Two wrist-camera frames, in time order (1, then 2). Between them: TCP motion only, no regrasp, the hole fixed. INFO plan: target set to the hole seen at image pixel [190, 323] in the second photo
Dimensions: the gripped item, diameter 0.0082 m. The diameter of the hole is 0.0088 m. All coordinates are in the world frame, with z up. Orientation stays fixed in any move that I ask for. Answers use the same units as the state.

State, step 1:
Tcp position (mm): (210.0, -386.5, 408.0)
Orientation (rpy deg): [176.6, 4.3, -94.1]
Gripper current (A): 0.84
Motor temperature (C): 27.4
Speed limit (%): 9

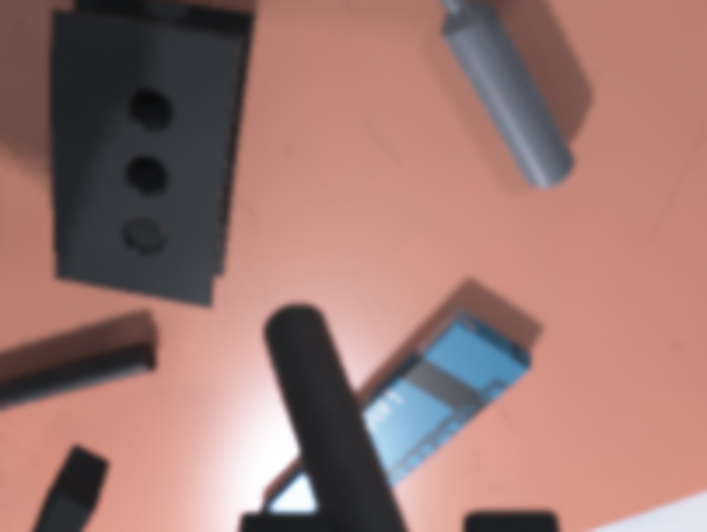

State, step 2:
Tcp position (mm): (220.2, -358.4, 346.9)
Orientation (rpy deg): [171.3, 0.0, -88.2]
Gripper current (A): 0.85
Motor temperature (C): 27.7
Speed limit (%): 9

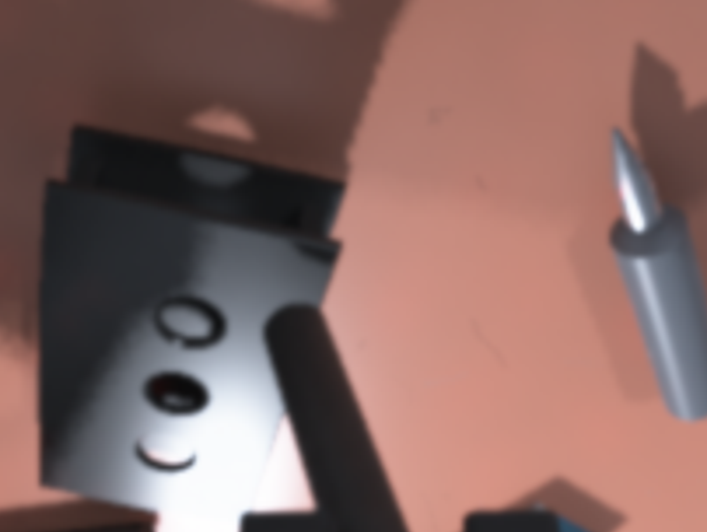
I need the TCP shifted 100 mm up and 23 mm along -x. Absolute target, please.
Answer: (197.2, -358.4, 446.9)
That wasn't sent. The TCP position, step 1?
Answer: (210.0, -386.5, 408.0)
